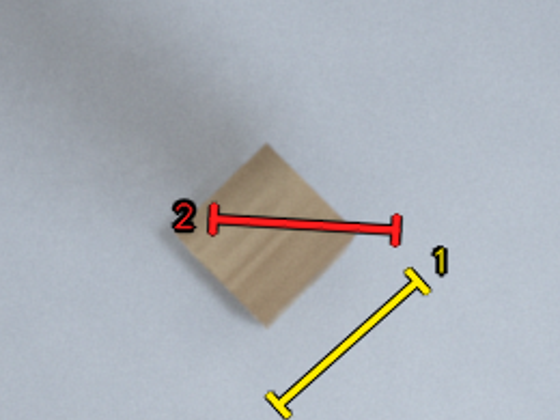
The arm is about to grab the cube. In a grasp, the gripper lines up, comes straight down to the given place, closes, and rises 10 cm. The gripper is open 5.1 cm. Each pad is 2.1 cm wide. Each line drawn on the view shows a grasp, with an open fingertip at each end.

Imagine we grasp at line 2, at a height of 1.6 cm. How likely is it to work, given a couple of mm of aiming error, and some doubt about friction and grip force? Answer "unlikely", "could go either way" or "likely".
unlikely
